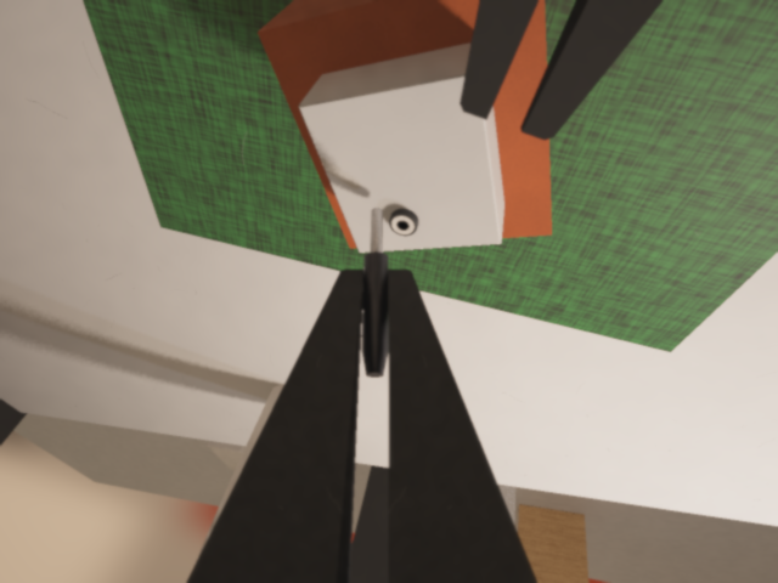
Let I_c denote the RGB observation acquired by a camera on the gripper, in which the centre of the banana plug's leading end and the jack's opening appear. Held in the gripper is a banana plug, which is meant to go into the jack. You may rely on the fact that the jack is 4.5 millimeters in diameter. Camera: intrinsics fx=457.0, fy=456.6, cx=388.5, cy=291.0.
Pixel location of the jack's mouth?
(402, 225)
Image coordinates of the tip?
(377, 210)
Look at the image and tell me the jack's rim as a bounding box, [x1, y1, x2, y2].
[396, 220, 409, 230]
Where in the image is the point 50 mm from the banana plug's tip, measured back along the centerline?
(375, 357)
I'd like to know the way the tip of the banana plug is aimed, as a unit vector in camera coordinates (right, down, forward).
[0.00, -0.90, 0.43]
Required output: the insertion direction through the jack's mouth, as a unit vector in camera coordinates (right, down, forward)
[0.21, -0.72, 0.66]
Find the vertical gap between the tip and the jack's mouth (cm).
0.17 cm
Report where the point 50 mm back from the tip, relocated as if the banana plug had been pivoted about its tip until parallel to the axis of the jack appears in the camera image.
(331, 328)
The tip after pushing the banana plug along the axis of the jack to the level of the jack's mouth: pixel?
(378, 206)
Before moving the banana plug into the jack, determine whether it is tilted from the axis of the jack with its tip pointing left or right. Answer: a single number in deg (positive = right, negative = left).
-16
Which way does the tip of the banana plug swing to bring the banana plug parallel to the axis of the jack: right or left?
Right
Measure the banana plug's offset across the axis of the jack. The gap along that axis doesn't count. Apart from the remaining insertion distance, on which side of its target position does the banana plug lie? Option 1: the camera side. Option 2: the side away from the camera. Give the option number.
1
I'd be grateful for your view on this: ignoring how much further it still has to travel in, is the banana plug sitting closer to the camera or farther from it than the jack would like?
closer
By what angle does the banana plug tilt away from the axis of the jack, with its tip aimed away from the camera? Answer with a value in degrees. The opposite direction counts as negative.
-14
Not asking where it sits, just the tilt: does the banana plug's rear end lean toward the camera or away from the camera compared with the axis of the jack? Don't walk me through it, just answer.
Away
